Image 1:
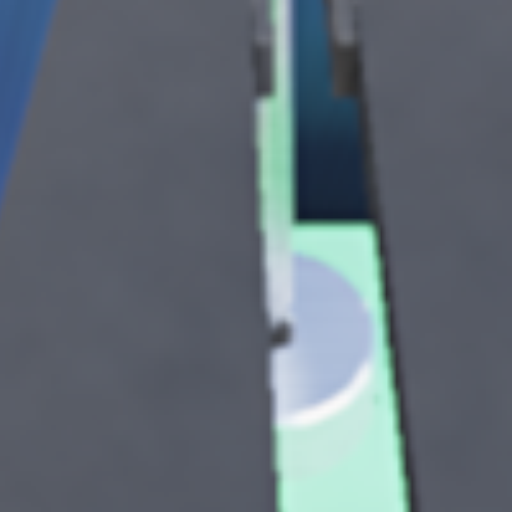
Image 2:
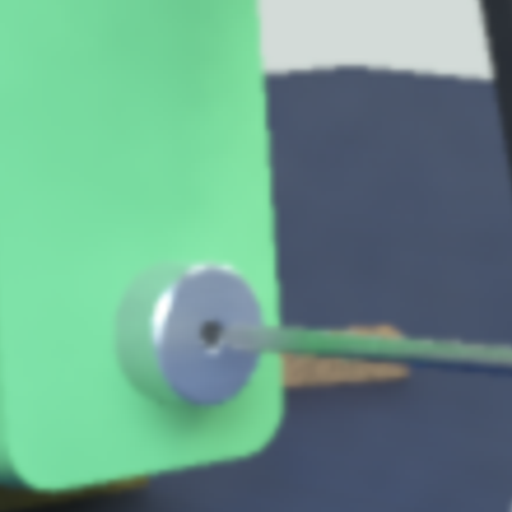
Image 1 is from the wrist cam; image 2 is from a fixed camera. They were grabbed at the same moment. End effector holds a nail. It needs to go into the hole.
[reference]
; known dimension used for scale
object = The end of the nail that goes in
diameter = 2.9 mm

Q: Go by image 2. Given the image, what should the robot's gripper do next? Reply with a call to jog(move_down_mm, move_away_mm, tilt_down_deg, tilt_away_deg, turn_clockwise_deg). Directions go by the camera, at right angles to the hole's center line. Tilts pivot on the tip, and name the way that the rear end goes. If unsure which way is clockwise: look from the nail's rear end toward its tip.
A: jog(0.1, 0.0, 0, 0, 0)
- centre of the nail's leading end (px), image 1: (274, 329)
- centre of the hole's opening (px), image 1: (274, 329)
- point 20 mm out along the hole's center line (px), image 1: (272, 156)
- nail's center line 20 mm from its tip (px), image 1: (272, 155)
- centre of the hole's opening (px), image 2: (212, 335)
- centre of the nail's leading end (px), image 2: (213, 334)
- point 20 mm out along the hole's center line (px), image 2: (330, 346)
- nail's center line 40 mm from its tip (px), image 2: (455, 356)
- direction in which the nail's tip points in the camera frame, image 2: [-0.66, -0.11, 0.74]
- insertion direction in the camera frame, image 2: [-0.66, -0.11, 0.74]
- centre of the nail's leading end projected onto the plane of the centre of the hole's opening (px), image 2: (212, 334)
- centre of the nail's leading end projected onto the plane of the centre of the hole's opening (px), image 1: (274, 331)
